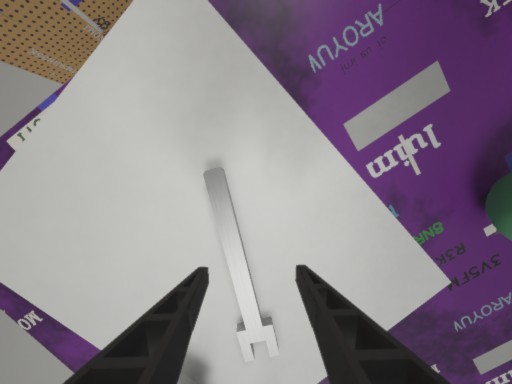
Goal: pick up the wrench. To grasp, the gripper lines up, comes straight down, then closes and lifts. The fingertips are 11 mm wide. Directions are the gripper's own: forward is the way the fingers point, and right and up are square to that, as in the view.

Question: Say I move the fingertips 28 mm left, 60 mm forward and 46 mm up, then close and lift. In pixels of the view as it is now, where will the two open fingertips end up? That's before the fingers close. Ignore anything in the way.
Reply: [188, 184] and [249, 183]

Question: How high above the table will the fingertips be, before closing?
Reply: 6 mm

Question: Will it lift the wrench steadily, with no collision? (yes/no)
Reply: no
